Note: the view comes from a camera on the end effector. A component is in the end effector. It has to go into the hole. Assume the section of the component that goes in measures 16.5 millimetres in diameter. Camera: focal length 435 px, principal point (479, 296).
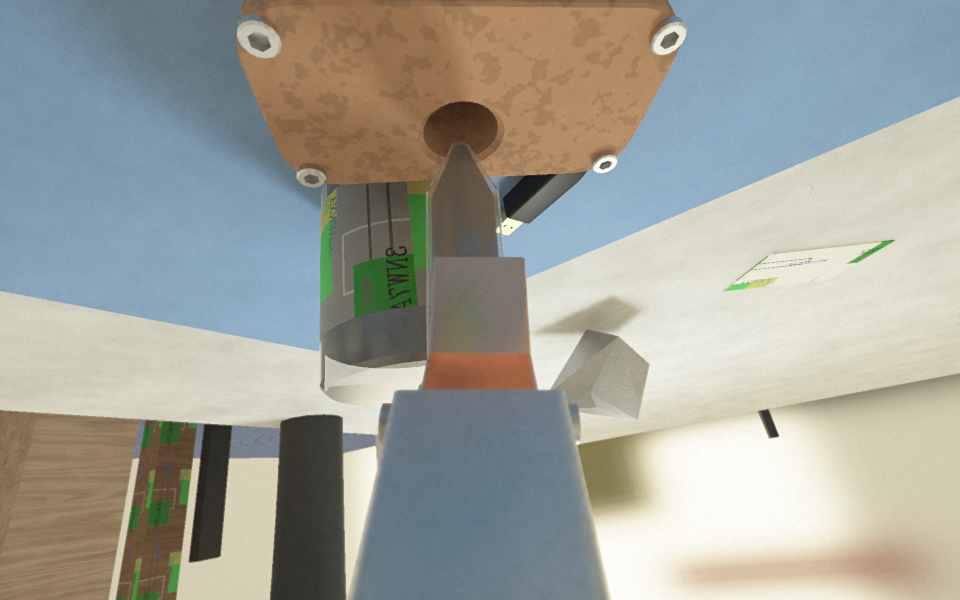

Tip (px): (460, 147)
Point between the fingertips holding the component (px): (479, 302)
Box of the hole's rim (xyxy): [423, 105, 498, 162]
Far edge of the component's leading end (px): (461, 153)
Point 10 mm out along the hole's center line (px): (467, 169)
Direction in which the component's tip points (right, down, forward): [-0.06, -0.91, 0.41]
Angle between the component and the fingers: 3.2°
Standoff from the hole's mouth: 1.4 mm
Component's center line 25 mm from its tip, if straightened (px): (474, 234)
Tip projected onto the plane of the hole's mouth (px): (459, 142)
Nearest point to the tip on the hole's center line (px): (462, 140)

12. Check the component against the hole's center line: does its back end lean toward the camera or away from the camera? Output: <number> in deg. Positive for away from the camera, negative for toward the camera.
-0.4

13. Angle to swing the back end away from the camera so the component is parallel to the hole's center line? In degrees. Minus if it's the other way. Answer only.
0.4

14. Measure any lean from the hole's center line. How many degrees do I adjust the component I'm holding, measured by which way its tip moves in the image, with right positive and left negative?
-5.0°

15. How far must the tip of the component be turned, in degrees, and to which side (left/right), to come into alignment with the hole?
5.0 degrees, left

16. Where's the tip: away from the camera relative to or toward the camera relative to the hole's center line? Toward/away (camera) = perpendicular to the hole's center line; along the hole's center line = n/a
Away

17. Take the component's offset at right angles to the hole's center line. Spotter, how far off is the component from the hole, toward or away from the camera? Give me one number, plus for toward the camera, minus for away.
-1.9 mm
